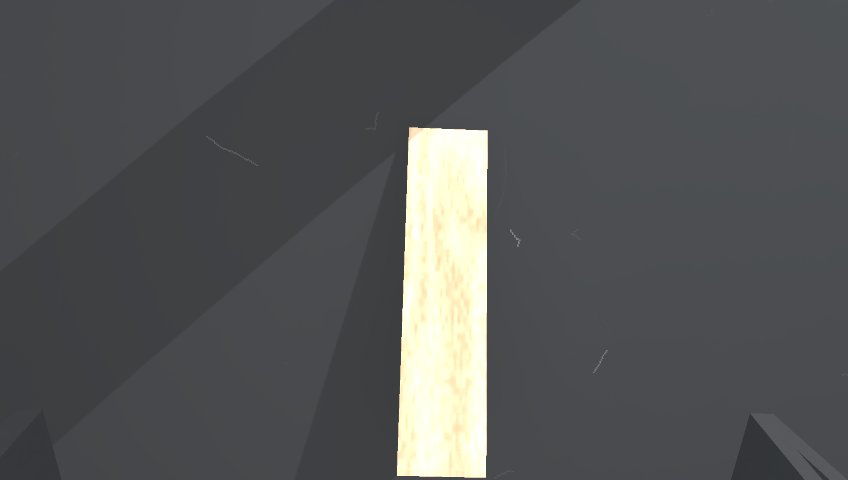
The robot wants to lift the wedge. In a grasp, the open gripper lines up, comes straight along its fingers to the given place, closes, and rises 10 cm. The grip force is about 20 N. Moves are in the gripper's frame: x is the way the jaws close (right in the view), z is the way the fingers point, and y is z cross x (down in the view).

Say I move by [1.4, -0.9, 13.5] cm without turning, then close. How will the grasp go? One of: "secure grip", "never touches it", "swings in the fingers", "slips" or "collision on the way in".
never touches it

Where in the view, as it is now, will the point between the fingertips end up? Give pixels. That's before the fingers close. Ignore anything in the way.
[448, 147]

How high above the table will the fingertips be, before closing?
1.6 cm
